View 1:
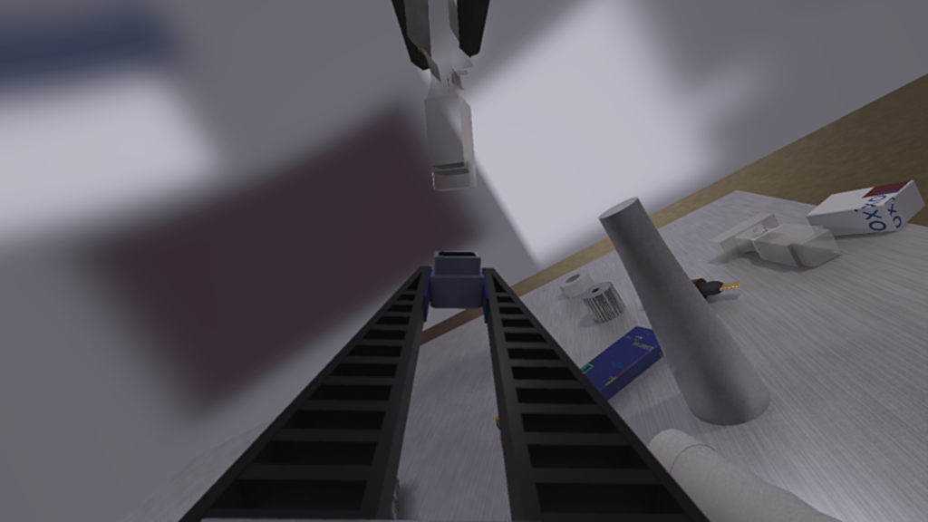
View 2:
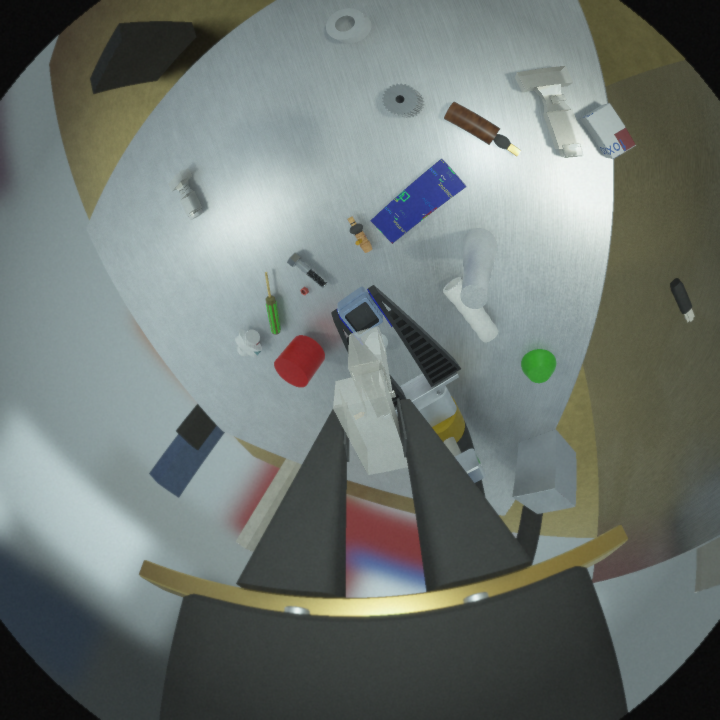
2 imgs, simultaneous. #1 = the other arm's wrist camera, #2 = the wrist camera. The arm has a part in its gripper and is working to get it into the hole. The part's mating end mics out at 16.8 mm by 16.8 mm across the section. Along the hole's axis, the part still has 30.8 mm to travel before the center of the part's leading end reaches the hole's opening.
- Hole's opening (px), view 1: (456, 254)
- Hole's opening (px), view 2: (362, 318)
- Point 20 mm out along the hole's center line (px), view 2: (365, 330)
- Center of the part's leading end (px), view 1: (455, 188)
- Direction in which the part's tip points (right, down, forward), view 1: [0.08, 0.99, 0.14]
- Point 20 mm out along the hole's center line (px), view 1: (457, 212)
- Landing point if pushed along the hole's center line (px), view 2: (362, 321)
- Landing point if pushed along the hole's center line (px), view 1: (454, 254)
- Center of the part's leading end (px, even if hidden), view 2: (368, 341)

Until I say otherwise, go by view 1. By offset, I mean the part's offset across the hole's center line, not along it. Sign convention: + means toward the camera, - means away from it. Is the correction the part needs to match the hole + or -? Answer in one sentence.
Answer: The correction is -.

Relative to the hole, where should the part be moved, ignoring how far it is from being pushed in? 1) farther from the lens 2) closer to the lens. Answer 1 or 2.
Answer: 1

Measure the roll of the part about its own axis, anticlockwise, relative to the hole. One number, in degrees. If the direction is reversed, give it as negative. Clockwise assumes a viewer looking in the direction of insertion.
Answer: -17

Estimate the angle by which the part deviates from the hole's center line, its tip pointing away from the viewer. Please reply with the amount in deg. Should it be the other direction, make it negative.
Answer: 0
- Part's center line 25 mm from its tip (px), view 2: (370, 366)

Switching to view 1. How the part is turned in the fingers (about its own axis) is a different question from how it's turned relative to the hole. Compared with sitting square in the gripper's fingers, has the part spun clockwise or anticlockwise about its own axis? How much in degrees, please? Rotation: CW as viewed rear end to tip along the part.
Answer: 12° anticlockwise
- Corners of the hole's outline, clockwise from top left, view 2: (343, 316), (365, 300), (380, 321), (358, 335)

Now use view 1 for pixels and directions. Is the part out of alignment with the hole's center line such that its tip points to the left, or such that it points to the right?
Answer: Right
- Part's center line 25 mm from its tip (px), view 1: (451, 133)

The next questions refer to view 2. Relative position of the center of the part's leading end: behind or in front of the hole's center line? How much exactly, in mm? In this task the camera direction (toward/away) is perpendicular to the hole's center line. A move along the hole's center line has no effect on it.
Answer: 1.9 mm behind
